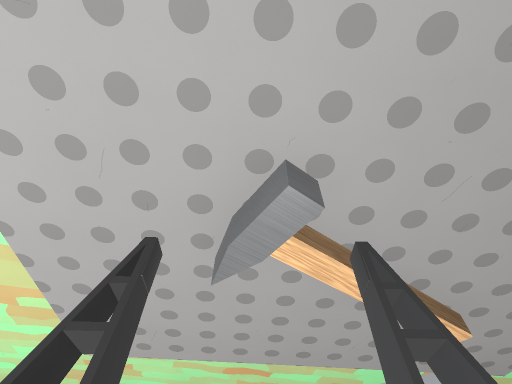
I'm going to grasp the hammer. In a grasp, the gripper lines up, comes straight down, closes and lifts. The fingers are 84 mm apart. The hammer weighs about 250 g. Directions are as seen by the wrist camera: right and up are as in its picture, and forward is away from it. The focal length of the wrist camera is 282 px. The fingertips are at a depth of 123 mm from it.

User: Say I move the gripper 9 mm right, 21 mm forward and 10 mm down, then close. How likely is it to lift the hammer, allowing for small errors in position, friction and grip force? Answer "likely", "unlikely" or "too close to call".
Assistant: too close to call
